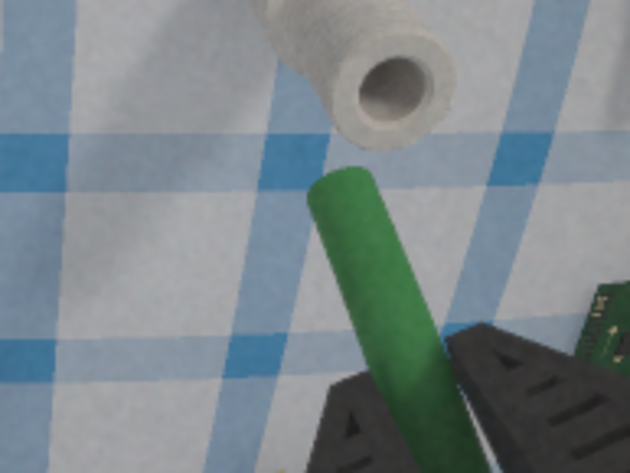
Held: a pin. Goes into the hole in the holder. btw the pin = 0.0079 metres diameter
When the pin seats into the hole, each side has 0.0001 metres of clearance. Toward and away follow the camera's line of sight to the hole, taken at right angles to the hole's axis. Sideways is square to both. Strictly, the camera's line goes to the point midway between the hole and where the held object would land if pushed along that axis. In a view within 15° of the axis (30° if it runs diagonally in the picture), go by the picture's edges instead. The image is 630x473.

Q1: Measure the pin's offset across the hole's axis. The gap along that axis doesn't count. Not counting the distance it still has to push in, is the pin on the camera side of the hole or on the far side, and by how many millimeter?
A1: On the far side, 4 mm.

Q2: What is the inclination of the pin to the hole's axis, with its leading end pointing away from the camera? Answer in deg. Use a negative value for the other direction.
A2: -18.5

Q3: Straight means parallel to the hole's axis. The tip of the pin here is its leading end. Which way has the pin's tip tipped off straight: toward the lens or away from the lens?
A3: Toward the lens, by 18.5°.

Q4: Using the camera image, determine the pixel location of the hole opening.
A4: x=394, y=93

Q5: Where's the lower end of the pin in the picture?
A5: x=339, y=189

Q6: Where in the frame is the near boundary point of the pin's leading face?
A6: x=327, y=173

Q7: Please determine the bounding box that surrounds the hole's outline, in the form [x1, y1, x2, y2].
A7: [360, 60, 428, 125]

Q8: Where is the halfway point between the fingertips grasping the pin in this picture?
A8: x=411, y=370

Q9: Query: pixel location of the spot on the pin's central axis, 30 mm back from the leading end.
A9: x=432, y=429

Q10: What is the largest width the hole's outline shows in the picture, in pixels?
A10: 73 px

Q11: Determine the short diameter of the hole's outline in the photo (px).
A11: 59 px

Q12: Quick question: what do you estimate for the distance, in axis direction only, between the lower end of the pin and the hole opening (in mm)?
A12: 4 mm

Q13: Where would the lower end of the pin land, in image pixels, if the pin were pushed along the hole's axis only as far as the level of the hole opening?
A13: x=330, y=170
